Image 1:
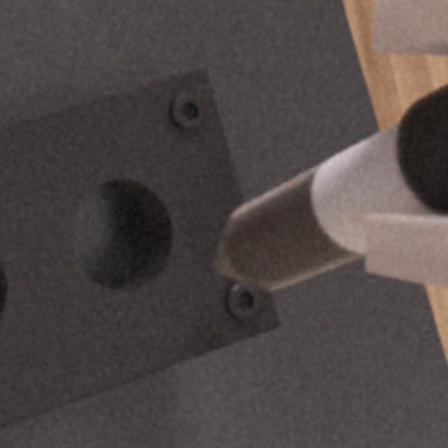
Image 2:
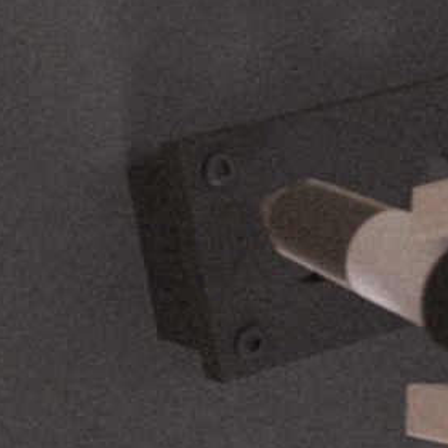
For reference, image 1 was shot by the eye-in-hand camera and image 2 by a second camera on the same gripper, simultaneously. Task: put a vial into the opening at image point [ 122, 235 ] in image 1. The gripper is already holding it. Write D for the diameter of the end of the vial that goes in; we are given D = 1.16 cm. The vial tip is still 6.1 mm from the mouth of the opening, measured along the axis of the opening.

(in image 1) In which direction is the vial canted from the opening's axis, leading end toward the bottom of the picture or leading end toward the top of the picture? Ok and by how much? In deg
Down, 12 degrees

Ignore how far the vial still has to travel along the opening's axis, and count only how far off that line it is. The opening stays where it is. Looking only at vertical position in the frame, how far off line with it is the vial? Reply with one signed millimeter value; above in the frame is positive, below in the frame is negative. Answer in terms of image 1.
-5.1 mm

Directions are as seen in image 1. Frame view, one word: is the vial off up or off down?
down

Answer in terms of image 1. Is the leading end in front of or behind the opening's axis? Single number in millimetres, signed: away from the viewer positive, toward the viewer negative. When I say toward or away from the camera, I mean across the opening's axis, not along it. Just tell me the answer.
+11.7

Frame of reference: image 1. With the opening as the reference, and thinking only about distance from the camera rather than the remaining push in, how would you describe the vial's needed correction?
Closer to the camera

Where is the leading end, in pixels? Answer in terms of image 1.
(224, 264)

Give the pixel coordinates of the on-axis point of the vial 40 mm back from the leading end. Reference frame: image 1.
(411, 178)

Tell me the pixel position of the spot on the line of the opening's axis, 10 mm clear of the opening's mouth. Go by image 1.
(156, 231)

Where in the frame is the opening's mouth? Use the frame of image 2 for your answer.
(313, 235)

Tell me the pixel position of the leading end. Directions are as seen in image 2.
(269, 204)

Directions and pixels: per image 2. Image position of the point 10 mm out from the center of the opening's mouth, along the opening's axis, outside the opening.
(350, 237)

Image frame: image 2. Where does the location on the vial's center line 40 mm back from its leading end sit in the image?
(434, 276)

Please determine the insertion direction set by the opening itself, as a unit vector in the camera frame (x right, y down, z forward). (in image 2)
[-0.30, -0.14, 0.94]

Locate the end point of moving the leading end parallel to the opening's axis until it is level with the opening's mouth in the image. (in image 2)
(249, 204)

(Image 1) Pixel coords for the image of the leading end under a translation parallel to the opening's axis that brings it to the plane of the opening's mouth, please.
(201, 265)
